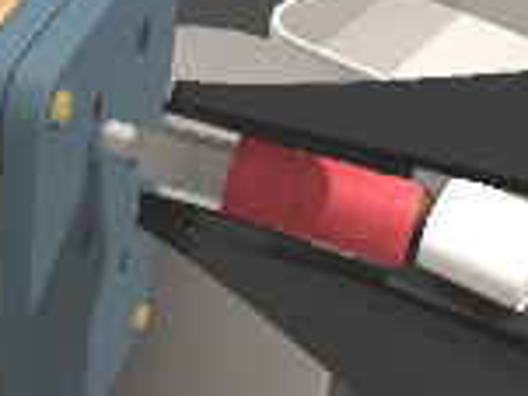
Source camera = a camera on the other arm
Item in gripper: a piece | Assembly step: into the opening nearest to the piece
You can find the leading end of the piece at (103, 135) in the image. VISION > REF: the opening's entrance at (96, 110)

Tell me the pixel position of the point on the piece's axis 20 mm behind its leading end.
(242, 176)

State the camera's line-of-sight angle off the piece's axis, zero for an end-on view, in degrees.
79°

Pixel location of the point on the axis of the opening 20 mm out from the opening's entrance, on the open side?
(234, 148)

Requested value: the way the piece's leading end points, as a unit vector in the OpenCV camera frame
[-0.94, -0.25, 0.25]

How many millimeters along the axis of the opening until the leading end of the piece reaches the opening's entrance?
1.8 mm

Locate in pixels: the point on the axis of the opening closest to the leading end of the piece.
(108, 114)

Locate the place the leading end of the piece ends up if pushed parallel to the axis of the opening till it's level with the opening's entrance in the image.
(91, 132)

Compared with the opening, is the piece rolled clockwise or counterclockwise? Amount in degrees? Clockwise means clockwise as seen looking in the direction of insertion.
Hard to tell from this view: somewhere between 23° clockwise and 29° counterclockwise. A closer look or another angle would help.

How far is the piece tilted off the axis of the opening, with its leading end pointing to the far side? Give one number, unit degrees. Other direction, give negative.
-4

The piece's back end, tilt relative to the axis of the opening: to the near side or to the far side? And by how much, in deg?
Far side, 4°
